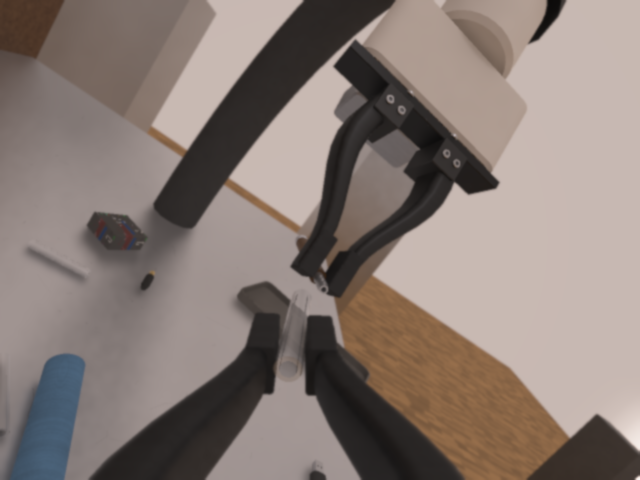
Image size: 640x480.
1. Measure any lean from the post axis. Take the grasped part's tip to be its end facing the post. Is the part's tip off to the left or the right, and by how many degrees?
The right, 10°

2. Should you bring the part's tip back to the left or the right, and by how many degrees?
The left, 10°

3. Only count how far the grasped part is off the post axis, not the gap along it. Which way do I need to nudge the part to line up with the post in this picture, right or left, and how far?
Right, 10.5 mm

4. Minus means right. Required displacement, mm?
-10.5 mm
